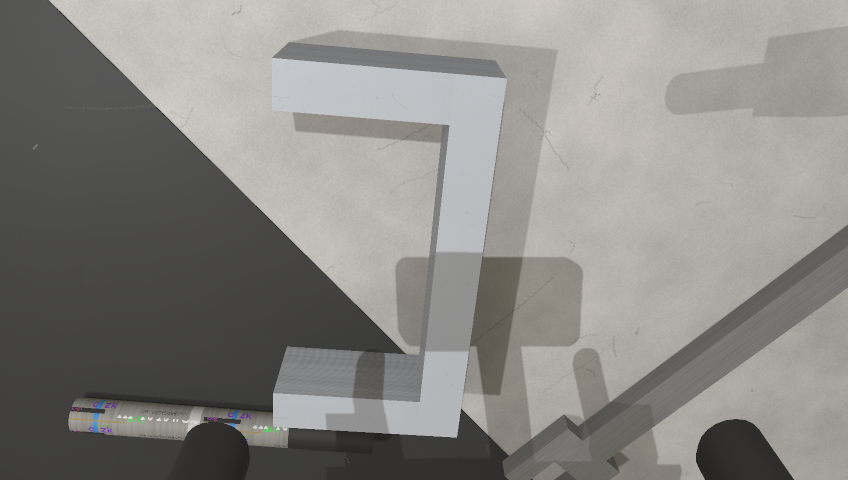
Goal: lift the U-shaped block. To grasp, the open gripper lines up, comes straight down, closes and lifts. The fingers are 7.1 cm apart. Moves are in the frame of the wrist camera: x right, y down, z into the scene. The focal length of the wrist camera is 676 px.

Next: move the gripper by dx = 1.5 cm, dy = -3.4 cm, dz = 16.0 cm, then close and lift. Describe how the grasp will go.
It's held firmly, and lifts cleanly.

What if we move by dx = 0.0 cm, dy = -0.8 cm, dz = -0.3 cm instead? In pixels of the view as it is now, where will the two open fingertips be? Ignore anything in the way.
(245, 400) and (699, 398)

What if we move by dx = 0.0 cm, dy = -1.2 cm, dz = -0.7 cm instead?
(240, 381) and (711, 379)
